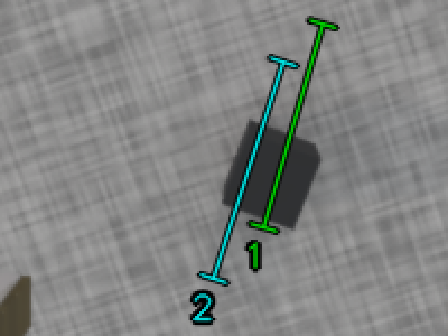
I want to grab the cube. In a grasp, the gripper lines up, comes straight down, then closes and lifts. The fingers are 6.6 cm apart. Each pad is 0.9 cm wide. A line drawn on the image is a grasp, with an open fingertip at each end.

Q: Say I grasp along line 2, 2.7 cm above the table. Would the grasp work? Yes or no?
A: No
